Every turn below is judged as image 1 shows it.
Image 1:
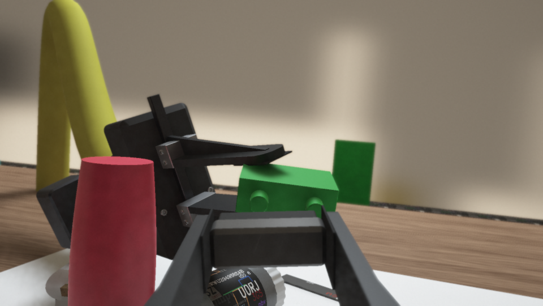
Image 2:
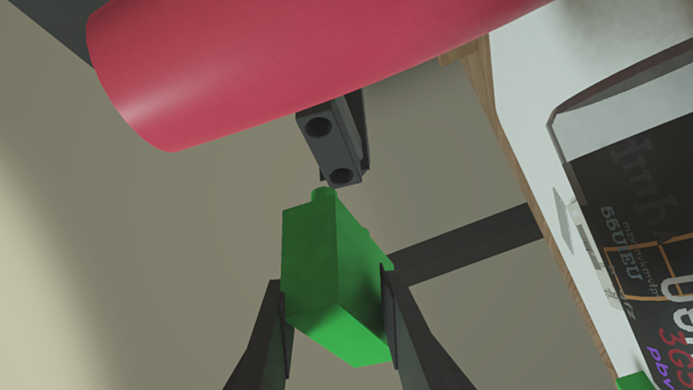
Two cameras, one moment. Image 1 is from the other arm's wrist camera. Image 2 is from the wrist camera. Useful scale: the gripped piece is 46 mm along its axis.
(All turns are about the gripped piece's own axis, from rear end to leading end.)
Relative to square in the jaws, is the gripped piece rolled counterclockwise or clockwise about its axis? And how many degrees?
Clockwise, 24 degrees

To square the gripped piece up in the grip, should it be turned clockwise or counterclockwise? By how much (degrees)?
Counterclockwise, 24 degrees
